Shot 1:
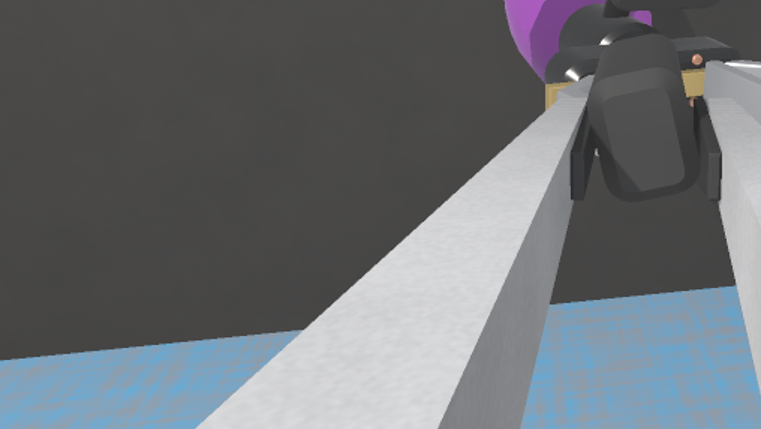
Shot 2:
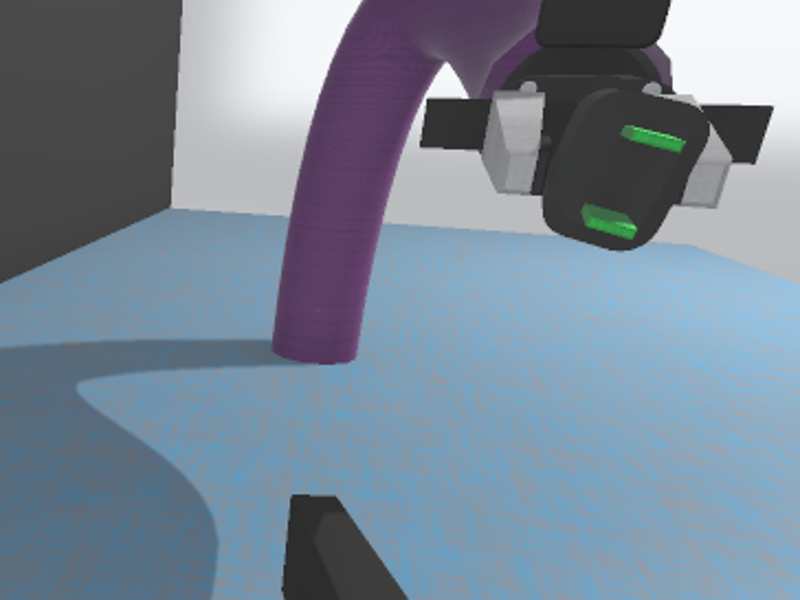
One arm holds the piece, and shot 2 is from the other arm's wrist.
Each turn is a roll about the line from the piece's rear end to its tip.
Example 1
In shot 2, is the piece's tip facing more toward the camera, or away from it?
toward

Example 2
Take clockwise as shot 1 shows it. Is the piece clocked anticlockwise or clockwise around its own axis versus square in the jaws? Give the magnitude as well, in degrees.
anticlockwise, 13 degrees

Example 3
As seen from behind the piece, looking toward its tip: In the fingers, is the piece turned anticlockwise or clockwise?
anticlockwise

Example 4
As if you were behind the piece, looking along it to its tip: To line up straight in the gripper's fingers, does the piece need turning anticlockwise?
no
